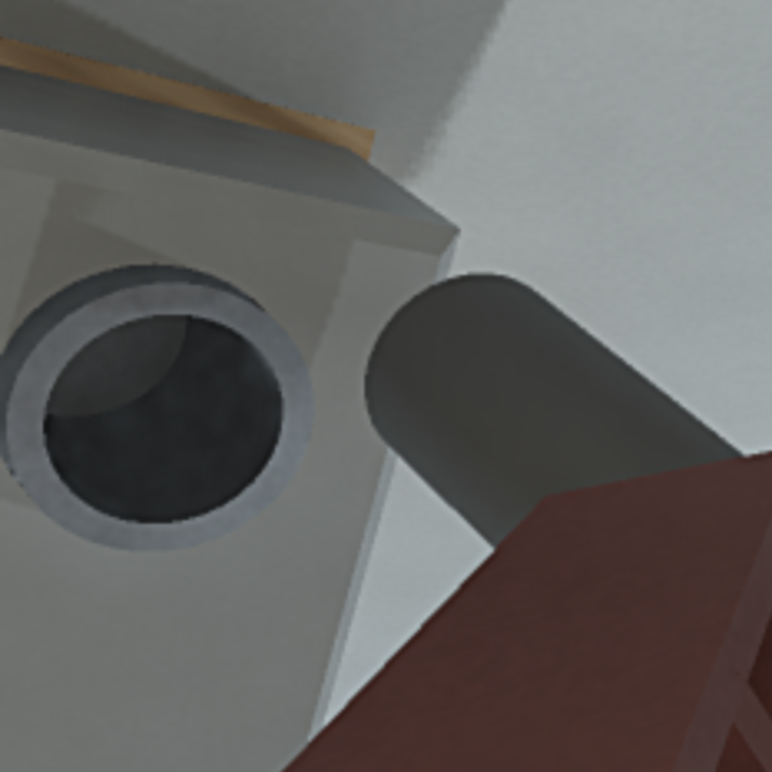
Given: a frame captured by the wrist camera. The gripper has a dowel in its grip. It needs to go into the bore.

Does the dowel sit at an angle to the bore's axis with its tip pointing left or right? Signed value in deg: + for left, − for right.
1
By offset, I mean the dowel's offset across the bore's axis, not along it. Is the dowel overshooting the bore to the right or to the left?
right
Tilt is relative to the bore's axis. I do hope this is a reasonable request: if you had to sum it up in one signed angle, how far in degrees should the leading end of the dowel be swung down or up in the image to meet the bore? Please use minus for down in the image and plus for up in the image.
-4°
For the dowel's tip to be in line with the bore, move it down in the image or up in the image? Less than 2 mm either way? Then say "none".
none
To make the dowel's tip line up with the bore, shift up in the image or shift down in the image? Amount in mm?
down, 1.1 mm
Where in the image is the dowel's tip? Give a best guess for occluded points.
[459, 365]
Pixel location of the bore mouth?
[168, 421]
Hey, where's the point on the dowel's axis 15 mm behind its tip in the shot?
[579, 470]
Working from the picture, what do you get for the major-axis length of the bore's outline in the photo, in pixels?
242 px
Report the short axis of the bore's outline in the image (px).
206 px
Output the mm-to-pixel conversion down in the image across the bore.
15.1
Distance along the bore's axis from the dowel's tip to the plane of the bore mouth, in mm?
6.8 mm
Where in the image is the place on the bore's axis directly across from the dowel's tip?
[207, 464]
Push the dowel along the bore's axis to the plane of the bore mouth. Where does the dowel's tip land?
[414, 327]
